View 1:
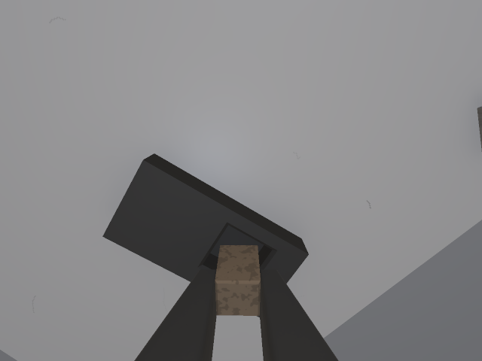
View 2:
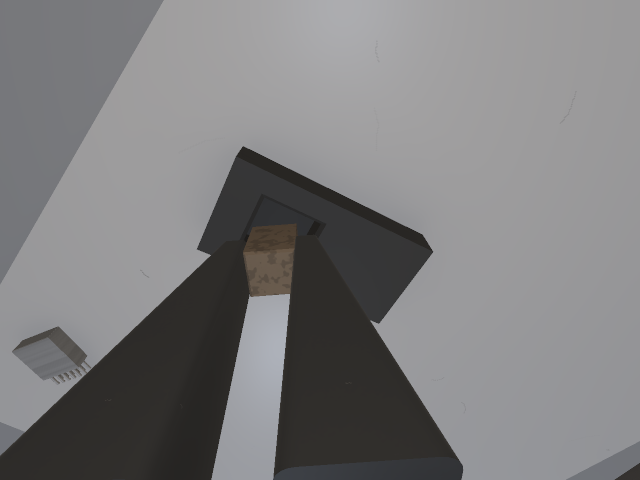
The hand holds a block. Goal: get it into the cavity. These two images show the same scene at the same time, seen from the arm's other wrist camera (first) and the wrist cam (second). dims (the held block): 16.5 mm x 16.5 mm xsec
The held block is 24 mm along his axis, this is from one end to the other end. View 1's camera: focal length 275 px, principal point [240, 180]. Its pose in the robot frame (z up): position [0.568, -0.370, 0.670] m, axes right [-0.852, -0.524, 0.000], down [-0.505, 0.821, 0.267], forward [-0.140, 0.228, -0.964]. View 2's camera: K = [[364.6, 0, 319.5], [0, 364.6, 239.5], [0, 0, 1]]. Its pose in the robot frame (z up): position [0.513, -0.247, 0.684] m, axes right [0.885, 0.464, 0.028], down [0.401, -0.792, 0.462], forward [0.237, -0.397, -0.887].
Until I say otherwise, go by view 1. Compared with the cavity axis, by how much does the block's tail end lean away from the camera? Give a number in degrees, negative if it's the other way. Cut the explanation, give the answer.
+4.6
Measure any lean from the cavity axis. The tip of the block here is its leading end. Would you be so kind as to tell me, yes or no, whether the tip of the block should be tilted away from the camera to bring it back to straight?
Yes
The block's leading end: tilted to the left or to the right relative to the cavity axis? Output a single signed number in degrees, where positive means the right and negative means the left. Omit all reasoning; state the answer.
+0.5
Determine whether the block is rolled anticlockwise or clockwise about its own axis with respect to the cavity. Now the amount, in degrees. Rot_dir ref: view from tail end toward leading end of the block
Anticlockwise, 31.6 deg
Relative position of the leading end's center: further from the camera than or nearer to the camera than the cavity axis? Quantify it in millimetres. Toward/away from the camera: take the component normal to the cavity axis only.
Nearer, 1.4 mm
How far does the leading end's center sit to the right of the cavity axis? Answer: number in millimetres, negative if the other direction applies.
+0.9
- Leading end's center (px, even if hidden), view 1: [239, 259]
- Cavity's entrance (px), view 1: [237, 259]
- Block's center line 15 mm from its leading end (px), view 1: [238, 282]
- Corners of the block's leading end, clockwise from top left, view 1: [222, 245], [255, 245], [255, 273], [222, 273]
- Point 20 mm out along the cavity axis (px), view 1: [236, 286]
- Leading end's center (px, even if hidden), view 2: [277, 244]
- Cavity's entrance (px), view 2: [279, 237]
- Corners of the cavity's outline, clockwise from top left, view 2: [263, 199], [321, 225], [293, 272], [239, 249]
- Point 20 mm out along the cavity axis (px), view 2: [275, 264]
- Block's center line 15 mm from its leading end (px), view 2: [274, 261]
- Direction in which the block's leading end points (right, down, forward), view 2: [-0.03, -0.39, 0.92]
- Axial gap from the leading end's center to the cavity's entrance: 2.9 mm
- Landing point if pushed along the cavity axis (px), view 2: [277, 241]
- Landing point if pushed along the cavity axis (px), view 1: [239, 256]
